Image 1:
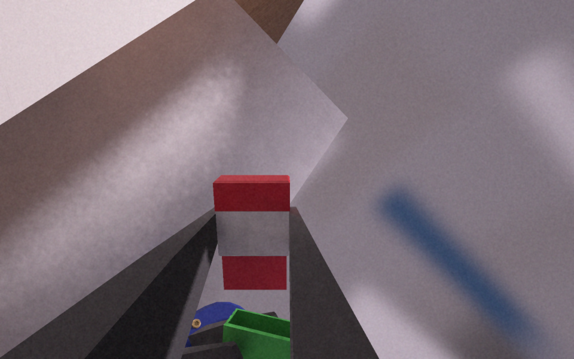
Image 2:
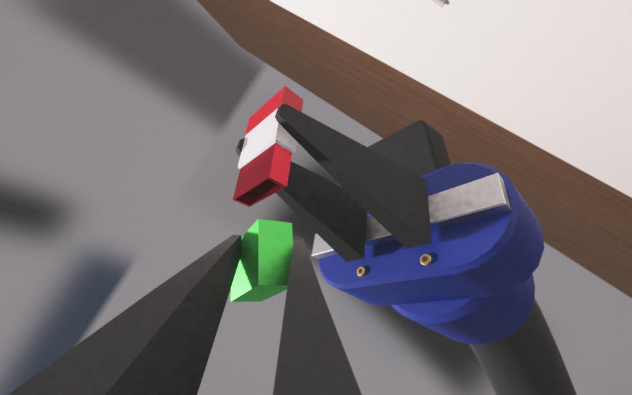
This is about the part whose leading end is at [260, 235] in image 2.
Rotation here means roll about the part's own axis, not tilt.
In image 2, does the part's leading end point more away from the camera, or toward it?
away
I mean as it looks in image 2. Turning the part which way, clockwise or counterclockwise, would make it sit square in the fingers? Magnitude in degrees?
counterclockwise, 27°
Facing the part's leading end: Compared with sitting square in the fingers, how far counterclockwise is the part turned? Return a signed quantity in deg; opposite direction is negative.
27
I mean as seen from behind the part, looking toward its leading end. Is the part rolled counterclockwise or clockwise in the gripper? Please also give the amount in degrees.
clockwise, 27°
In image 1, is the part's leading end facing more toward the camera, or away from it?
toward
